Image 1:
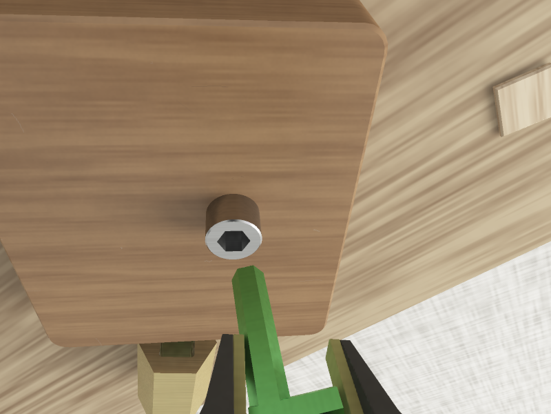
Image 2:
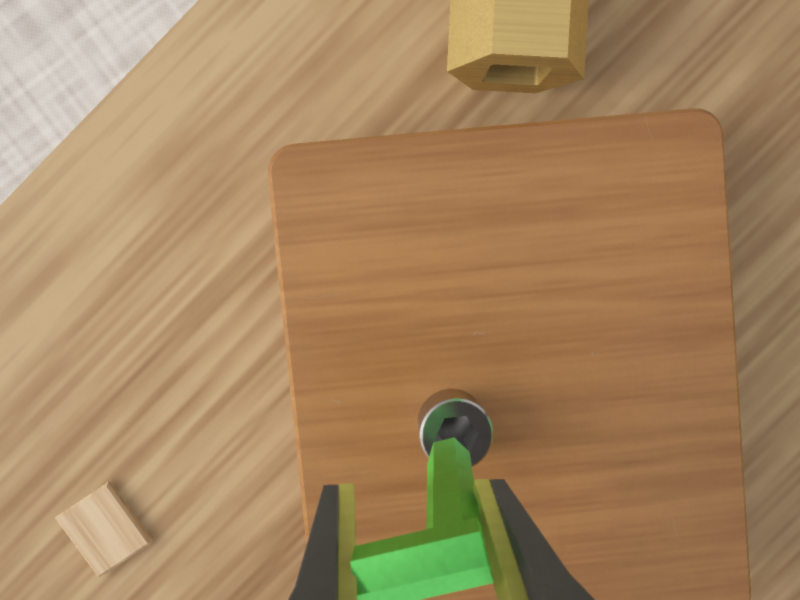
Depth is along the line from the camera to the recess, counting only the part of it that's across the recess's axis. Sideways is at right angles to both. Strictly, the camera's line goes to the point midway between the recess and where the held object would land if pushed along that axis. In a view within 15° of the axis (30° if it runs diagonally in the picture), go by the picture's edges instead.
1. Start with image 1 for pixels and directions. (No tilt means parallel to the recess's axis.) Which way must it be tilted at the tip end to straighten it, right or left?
right
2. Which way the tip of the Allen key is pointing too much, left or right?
It points too much to the left.
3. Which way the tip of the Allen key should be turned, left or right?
It should be turned to the right.
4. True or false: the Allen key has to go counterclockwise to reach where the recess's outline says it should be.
False.
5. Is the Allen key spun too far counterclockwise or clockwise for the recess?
Counterclockwise
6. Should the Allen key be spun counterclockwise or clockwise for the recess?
Clockwise
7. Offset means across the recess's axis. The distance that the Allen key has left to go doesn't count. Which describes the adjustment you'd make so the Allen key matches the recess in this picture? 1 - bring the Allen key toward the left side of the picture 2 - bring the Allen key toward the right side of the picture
1
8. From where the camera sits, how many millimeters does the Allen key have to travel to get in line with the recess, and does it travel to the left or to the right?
3 mm, to the left
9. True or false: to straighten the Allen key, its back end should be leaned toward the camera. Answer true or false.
false
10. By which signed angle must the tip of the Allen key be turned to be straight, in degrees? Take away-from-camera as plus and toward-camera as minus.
-2°
